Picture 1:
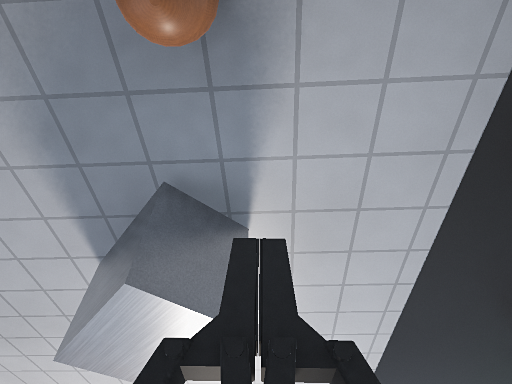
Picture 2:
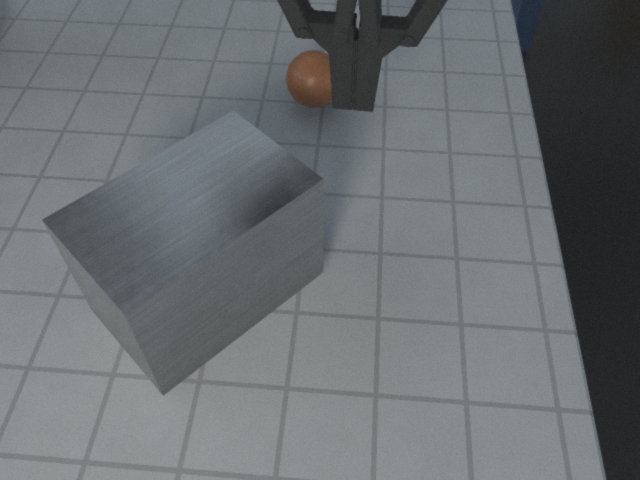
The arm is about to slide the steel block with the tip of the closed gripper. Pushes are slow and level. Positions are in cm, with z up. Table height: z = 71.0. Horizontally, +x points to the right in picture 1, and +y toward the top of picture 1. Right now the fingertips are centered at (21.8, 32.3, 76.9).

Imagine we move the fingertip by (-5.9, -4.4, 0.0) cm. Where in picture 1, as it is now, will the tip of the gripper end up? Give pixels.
(125, 309)

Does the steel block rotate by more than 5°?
Yes
